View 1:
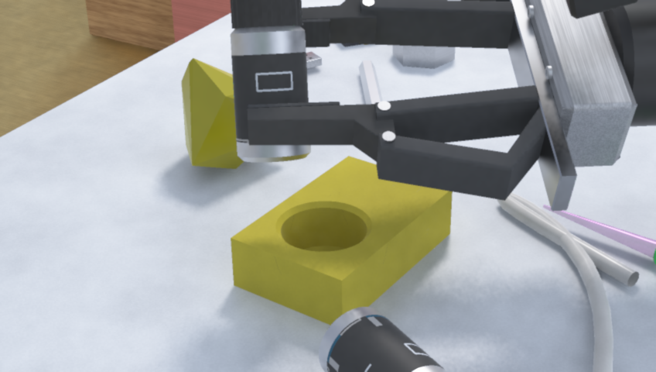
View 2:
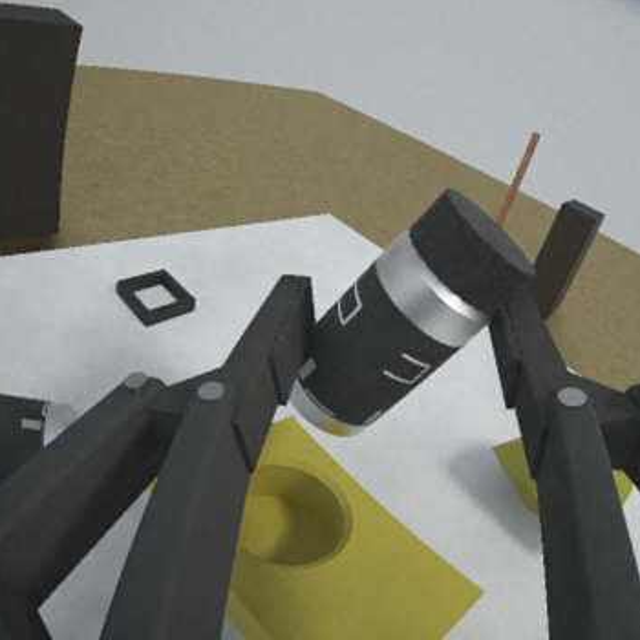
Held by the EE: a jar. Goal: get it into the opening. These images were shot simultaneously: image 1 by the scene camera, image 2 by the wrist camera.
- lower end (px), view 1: [274, 158]
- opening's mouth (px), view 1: [323, 225]
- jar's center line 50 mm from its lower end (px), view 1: [267, 26]
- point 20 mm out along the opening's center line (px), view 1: [323, 181]
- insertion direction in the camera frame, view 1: [0.01, 0.87, 0.49]
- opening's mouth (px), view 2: [285, 508]
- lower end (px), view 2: [322, 394]
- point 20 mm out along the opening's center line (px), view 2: [298, 469]
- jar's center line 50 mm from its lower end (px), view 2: [454, 268]
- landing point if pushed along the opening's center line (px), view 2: [299, 462]
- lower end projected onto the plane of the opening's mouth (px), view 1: [277, 226]
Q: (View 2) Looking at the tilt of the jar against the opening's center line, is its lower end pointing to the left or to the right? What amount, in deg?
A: left, 22°
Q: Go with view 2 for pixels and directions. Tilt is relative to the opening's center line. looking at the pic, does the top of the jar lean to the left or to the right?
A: right
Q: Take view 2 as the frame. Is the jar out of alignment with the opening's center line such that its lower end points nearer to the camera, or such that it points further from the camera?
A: nearer
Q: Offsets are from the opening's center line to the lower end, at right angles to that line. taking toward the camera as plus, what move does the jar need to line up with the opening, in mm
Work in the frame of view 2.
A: +18 mm
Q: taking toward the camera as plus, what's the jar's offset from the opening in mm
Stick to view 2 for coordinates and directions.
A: -18 mm
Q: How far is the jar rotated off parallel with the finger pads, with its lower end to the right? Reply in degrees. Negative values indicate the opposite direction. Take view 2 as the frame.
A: -42
